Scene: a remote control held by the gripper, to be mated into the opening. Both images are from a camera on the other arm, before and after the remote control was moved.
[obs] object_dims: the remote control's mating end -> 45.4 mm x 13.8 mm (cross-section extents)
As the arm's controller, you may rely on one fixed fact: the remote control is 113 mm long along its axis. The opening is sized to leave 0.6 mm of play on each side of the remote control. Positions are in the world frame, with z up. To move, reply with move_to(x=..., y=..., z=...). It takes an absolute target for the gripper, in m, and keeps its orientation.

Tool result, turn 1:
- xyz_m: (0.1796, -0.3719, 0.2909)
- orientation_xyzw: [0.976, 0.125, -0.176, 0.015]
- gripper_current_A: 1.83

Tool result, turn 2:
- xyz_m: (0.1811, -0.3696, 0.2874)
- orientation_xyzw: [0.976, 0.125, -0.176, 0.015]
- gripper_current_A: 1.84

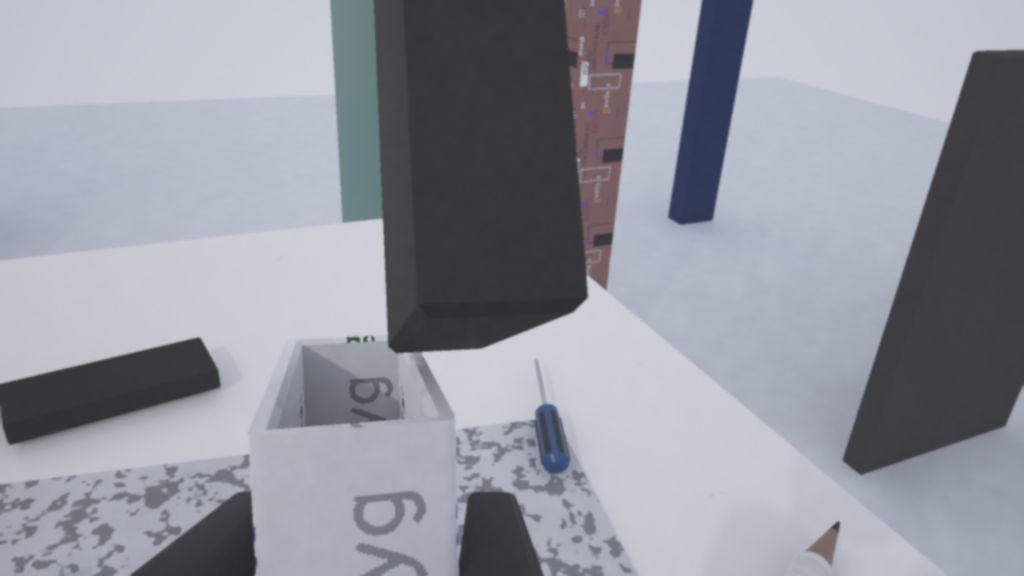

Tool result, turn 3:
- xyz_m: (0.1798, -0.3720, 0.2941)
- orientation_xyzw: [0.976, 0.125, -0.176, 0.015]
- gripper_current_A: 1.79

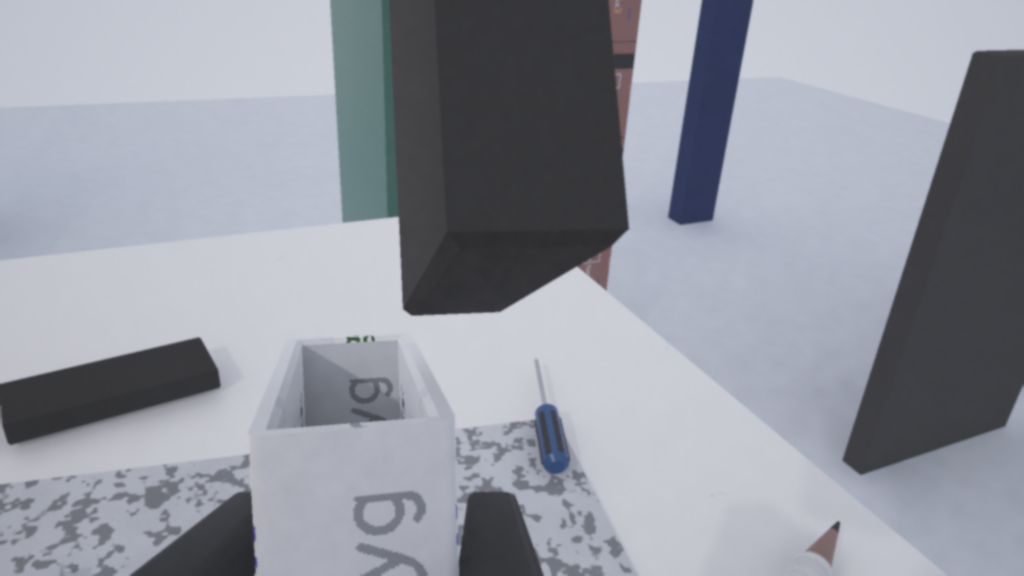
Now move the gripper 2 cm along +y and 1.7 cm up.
move_to(x=0.1798, y=-0.3520, z=0.3111)
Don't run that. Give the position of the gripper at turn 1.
(0.1796, -0.3719, 0.2909)
